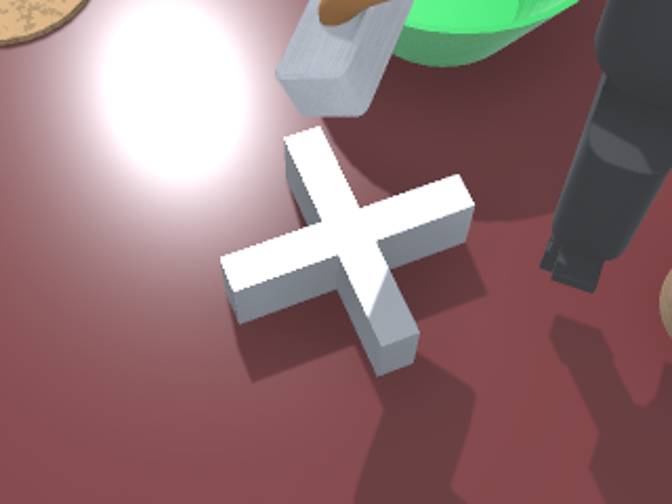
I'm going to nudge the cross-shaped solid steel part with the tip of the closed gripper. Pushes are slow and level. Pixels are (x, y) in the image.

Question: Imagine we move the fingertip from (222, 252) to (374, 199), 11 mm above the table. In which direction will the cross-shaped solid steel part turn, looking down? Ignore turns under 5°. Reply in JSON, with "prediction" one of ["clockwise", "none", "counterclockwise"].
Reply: {"prediction": "clockwise"}
